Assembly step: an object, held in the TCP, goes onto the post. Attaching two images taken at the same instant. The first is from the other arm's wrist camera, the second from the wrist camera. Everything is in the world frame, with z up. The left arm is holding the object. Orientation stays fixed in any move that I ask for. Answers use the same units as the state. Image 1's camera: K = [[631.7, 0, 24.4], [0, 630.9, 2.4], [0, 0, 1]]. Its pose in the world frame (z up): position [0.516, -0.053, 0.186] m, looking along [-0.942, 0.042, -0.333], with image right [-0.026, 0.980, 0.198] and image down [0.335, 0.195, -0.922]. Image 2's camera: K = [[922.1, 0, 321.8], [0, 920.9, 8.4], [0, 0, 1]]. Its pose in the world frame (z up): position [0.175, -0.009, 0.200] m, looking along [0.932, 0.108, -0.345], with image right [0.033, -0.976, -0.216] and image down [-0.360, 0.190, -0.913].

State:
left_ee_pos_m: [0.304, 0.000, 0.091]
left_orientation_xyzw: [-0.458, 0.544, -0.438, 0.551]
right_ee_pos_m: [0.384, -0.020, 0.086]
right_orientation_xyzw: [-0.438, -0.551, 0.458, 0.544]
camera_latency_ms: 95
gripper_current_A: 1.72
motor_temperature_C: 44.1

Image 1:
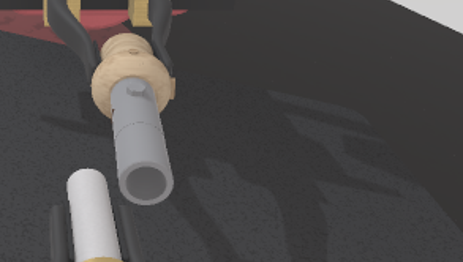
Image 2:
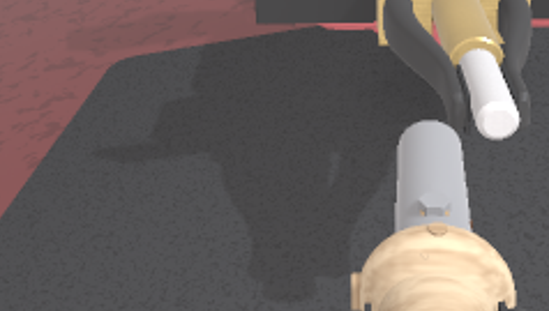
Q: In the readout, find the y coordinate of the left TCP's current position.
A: 0.000 m
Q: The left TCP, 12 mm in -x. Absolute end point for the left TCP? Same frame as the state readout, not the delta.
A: [0.292, 0.000, 0.091]
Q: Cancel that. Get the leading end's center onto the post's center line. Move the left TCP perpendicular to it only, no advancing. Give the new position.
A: [0.305, -0.017, 0.092]
